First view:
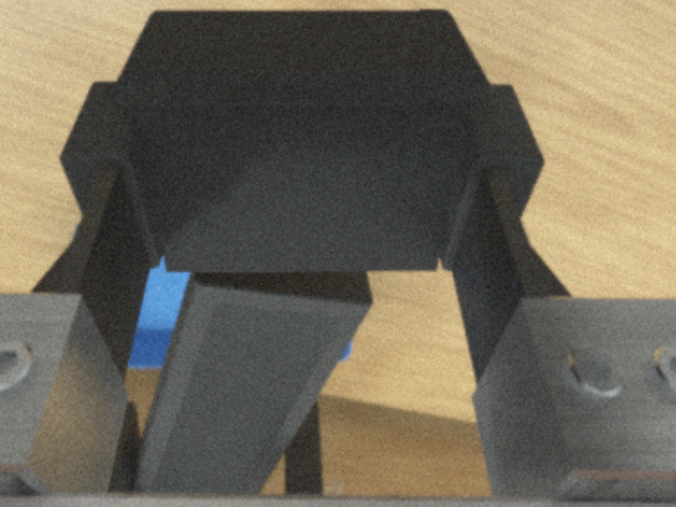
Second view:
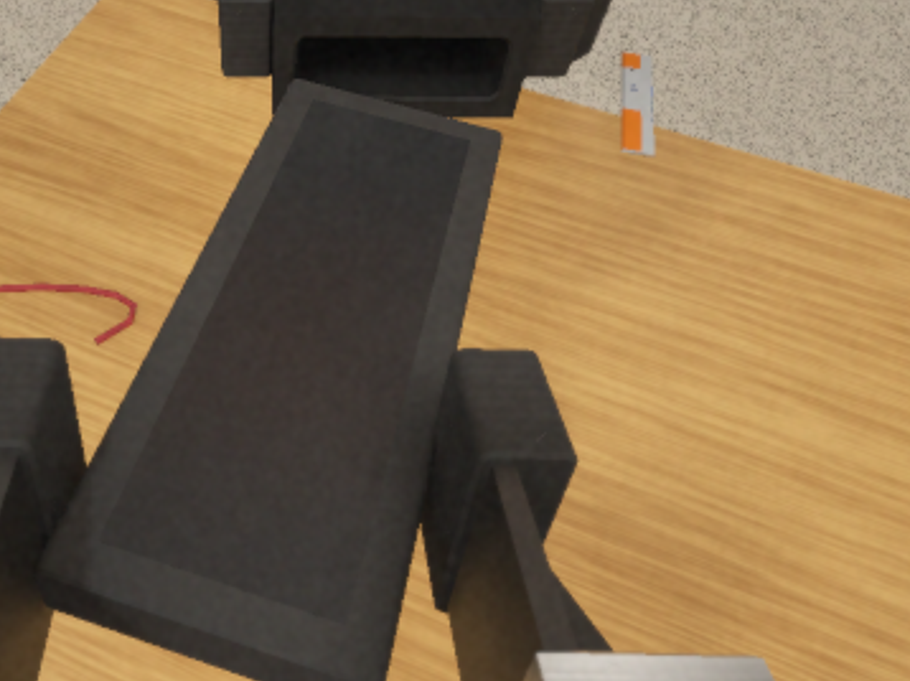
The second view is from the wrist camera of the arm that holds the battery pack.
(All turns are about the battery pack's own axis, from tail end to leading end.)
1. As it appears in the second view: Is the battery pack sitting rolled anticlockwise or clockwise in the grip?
clockwise
